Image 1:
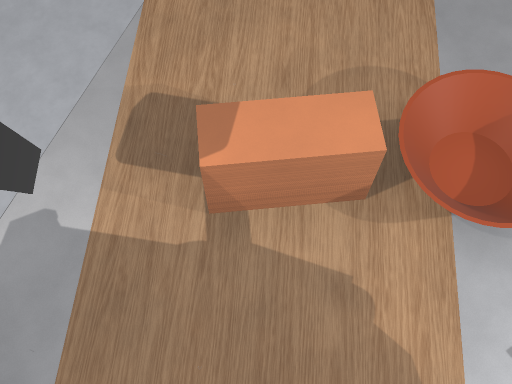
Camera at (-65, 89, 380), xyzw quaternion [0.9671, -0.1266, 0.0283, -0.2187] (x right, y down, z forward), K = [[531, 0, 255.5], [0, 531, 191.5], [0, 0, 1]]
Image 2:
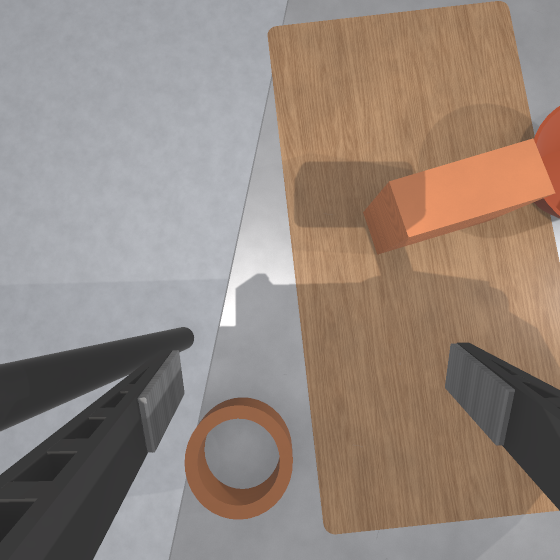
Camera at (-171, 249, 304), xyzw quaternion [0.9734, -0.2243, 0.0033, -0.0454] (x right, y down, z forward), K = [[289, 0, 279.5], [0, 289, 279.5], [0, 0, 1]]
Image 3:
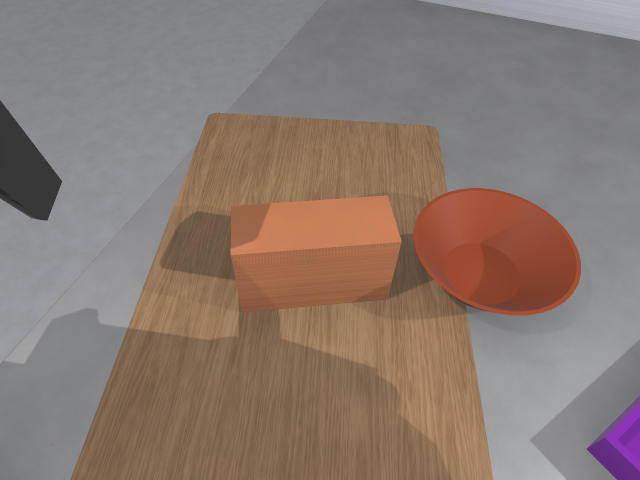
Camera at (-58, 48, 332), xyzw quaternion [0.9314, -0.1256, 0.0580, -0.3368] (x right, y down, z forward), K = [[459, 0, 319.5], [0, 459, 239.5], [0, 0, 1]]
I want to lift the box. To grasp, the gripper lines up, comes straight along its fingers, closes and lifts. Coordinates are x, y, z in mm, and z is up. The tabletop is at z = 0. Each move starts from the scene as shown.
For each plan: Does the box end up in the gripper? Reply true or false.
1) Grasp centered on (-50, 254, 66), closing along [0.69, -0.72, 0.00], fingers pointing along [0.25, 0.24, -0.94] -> false
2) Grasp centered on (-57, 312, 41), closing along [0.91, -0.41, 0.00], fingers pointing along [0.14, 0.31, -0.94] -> false
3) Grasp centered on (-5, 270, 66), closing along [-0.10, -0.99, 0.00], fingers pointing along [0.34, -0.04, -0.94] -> true
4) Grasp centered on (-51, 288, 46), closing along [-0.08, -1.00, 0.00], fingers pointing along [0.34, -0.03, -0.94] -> true
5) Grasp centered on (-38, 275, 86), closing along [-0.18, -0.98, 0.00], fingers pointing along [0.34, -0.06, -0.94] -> false
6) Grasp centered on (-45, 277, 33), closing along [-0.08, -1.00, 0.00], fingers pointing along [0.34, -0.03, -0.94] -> true
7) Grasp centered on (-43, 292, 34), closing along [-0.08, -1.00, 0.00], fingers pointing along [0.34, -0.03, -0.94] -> true
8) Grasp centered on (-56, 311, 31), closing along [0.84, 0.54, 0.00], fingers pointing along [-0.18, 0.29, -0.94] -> false
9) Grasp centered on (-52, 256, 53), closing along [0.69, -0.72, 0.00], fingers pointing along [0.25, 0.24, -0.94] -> false
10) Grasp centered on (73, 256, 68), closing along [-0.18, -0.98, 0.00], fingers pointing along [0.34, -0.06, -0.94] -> true
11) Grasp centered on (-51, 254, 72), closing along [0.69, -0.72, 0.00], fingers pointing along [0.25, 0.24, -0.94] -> false
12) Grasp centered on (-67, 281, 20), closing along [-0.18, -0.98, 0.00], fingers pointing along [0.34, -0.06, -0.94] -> false
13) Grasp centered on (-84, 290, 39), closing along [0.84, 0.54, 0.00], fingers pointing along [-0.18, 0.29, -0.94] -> false
